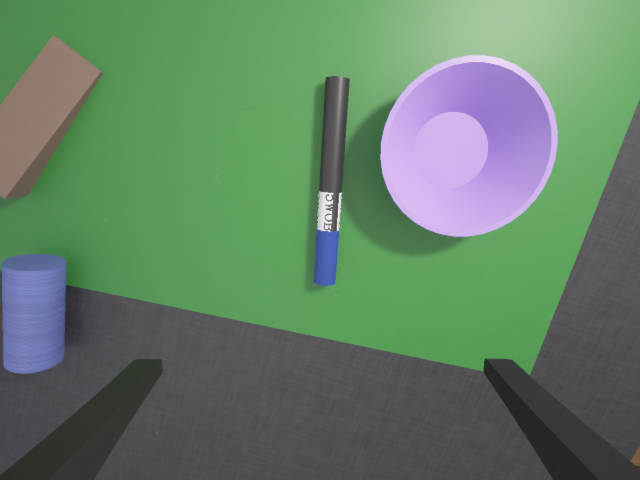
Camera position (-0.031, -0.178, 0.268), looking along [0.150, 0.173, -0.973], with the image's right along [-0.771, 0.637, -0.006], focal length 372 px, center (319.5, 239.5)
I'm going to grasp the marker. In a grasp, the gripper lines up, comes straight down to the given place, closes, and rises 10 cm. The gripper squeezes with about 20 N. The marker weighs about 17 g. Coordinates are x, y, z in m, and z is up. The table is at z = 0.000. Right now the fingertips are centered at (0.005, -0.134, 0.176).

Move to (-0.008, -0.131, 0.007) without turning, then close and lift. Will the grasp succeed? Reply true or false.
true

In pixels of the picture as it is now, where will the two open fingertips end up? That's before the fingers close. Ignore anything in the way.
(277, 225) and (402, 225)

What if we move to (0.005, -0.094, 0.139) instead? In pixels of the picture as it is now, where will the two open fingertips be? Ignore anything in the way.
(273, 383) and (501, 383)
